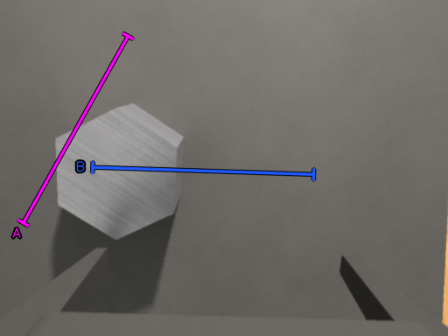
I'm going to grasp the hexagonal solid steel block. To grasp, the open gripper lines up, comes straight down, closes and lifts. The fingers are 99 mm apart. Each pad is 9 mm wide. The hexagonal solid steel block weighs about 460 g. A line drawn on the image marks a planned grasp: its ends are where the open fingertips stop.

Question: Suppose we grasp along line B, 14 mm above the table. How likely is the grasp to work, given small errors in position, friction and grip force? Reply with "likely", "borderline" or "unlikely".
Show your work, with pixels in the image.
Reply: Open fingertips: (92, 167) and (313, 174)
Way in: a finger hits the hexagonal solid steel block at (71, 166).
Answer: unlikely
